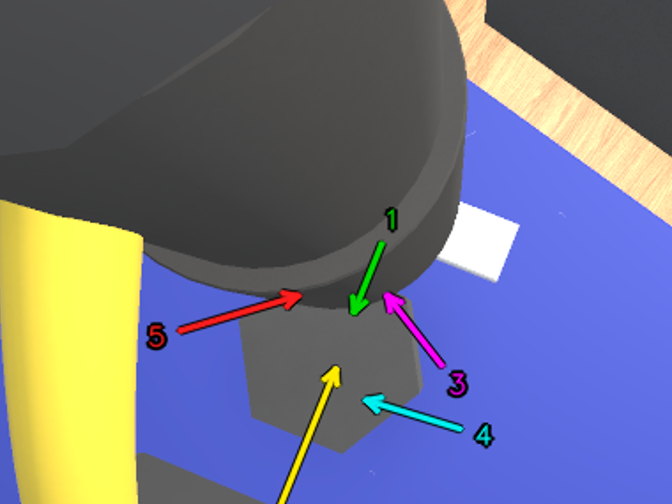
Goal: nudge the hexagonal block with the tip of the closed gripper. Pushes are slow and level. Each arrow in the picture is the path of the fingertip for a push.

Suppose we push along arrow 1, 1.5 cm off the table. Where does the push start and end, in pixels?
From [381, 243] to [353, 312]

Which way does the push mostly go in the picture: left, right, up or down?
down

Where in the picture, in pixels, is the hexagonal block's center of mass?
[337, 355]

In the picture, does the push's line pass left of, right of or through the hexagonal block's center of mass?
Through it

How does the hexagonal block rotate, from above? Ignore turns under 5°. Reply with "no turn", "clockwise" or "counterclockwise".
no turn
